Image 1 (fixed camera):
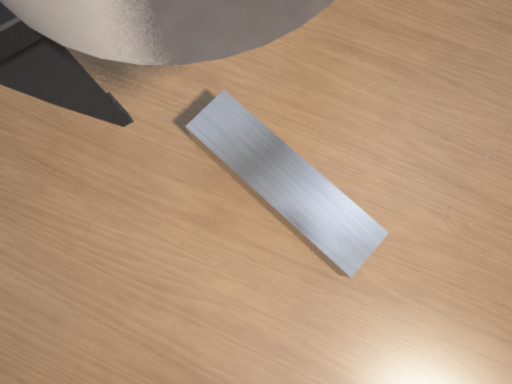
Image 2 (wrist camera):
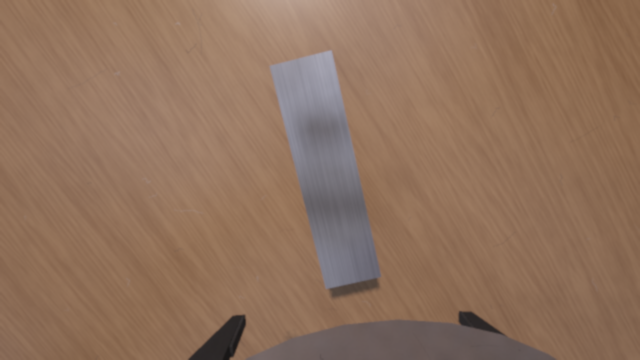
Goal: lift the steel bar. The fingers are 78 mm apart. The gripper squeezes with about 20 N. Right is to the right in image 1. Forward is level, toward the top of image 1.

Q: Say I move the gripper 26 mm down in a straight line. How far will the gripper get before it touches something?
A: All the way
